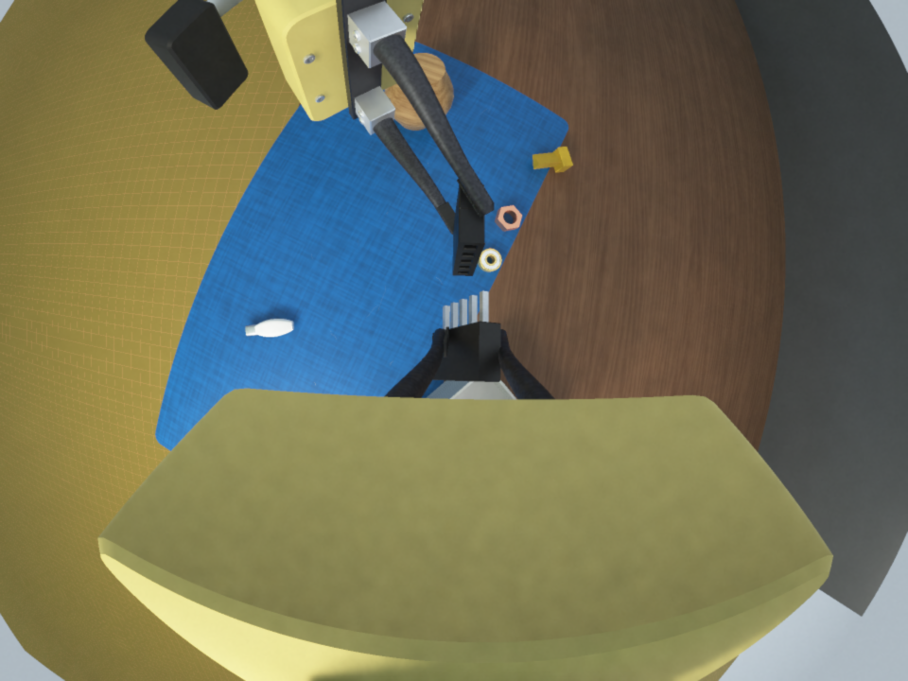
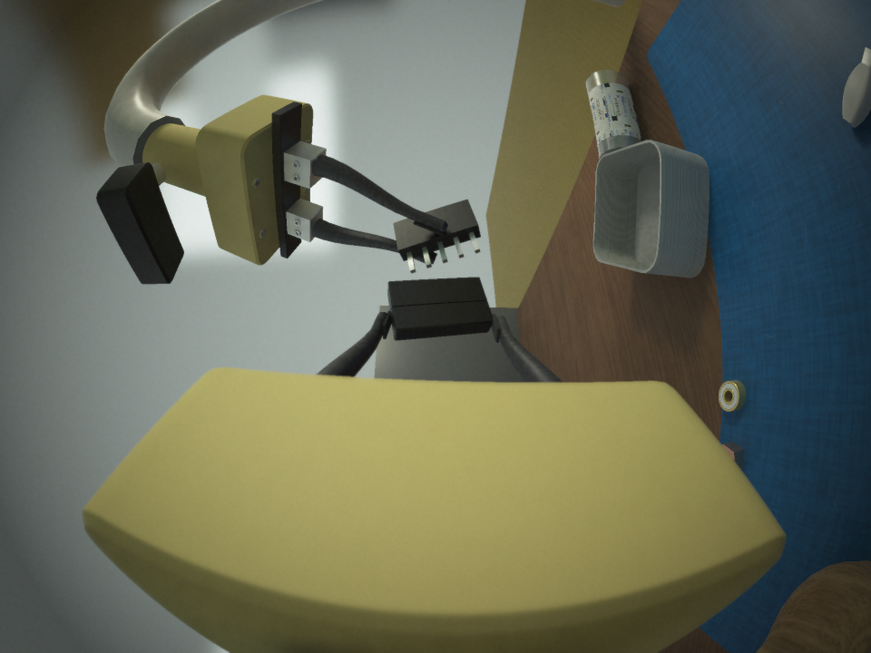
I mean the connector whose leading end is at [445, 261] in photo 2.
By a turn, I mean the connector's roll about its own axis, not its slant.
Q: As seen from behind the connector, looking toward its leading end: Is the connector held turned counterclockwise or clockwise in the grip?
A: clockwise

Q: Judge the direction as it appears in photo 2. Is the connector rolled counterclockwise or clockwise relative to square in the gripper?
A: counterclockwise

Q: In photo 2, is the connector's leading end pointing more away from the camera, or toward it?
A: toward
